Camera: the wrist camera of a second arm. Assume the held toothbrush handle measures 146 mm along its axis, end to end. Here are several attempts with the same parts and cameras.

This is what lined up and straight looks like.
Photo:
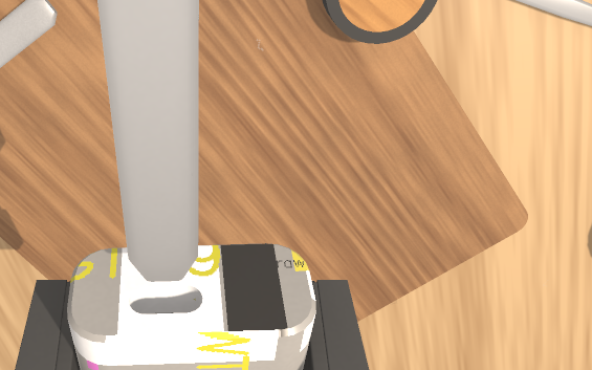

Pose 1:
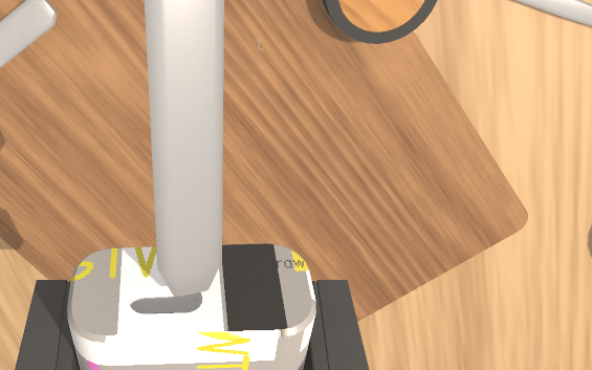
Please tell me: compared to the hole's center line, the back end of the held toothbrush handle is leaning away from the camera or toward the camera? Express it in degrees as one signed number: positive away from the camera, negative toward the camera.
17
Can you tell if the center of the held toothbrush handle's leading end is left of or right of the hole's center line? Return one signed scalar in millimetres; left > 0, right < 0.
-3.3
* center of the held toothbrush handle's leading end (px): (190, 289)
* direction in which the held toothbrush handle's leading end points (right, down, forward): [0.02, 0.88, 0.47]

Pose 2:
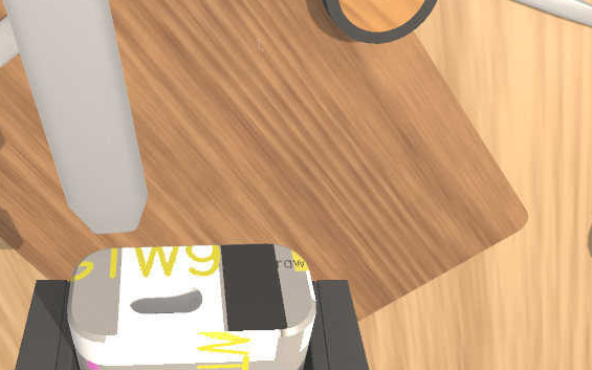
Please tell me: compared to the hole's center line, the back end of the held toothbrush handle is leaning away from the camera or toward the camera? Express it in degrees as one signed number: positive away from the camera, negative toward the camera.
5
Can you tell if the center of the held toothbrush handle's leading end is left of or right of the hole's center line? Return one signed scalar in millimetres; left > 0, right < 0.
5.2
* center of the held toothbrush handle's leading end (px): (115, 226)
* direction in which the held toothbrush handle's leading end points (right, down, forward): [0.11, 0.75, 0.66]

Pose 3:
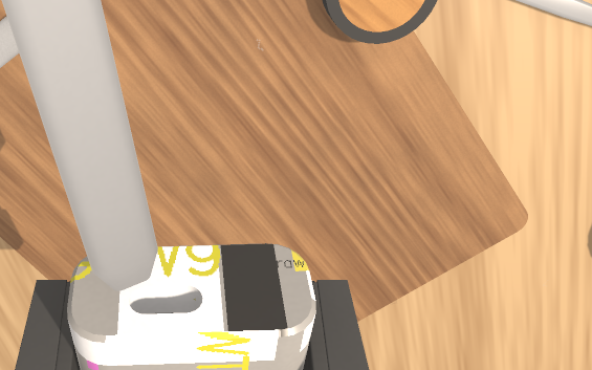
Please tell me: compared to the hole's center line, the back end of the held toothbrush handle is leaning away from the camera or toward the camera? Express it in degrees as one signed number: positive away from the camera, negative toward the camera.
6
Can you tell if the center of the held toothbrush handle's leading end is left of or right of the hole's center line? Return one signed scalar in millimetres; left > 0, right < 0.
4.2
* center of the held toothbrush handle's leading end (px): (131, 280)
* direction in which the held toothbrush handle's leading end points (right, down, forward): [0.13, 0.76, 0.64]

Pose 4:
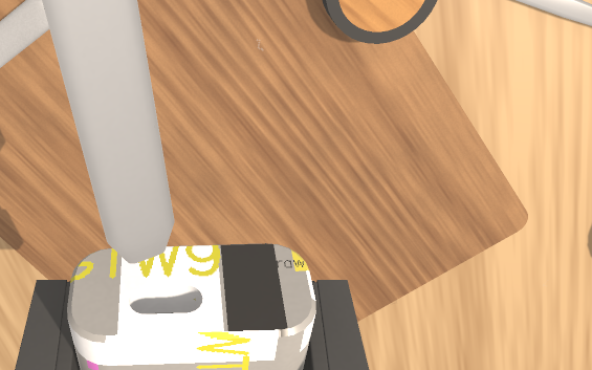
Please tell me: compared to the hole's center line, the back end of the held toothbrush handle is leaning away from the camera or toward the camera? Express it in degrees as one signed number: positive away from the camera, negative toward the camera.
6
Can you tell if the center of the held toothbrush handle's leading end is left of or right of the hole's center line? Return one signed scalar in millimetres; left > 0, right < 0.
2.1
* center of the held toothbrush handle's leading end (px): (145, 253)
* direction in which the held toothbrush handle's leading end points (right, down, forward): [0.11, 0.76, 0.64]

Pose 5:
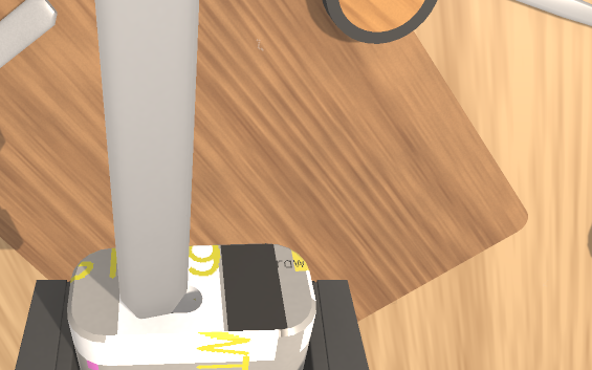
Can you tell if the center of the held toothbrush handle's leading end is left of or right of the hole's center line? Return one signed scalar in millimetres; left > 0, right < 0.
1.6
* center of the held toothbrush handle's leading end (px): (154, 310)
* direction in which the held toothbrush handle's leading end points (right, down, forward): [-0.03, 0.70, 0.71]
